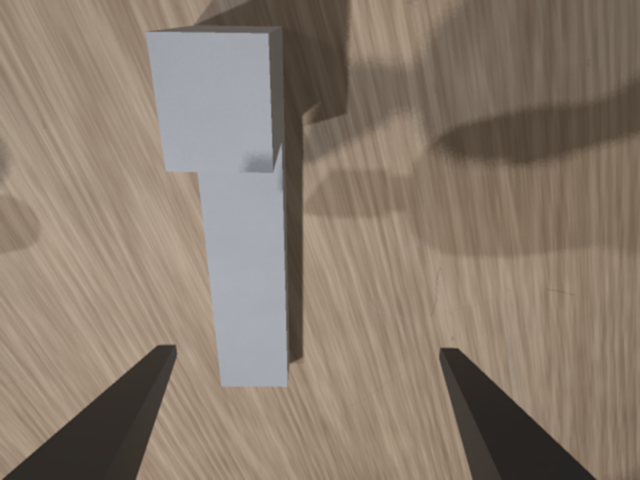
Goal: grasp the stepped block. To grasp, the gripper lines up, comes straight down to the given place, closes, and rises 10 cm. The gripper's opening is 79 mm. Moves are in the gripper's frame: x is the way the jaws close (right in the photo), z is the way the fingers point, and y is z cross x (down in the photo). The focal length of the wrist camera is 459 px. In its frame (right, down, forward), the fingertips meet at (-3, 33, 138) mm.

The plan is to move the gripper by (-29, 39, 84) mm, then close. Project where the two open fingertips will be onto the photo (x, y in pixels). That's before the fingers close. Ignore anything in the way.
(173, 299) and (331, 301)

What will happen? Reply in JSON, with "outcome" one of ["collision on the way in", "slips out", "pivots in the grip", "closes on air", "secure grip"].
{"outcome": "secure grip"}

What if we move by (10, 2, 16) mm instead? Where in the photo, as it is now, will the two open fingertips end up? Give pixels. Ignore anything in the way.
(220, 322) and (456, 325)

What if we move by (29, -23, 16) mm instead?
(274, 255) and (528, 258)

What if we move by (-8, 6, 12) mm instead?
(164, 338) and (403, 340)
